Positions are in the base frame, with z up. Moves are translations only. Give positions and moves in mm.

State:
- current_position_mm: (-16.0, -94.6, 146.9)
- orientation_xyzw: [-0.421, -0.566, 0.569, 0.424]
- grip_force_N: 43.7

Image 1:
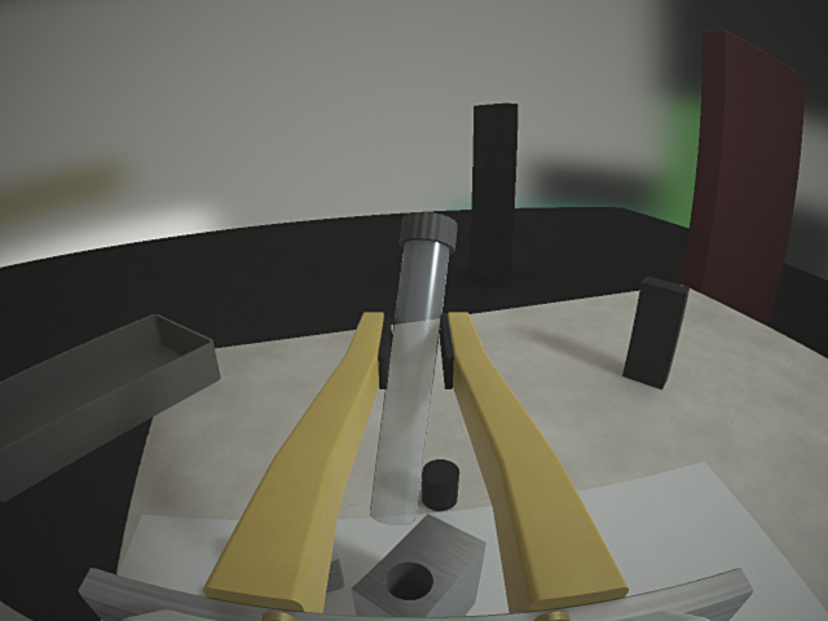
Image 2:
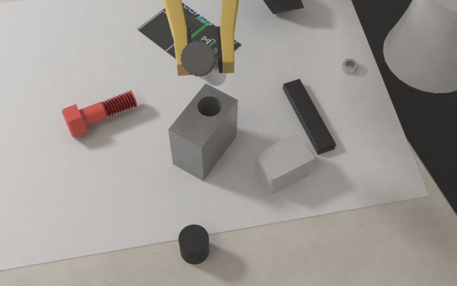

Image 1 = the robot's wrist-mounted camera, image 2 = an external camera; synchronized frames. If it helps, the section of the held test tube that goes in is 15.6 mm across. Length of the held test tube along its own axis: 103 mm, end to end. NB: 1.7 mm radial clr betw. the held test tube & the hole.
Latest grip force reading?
43.7 N
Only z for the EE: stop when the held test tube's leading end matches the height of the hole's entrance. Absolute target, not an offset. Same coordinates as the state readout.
(-16.0, -94.6, 107.6)
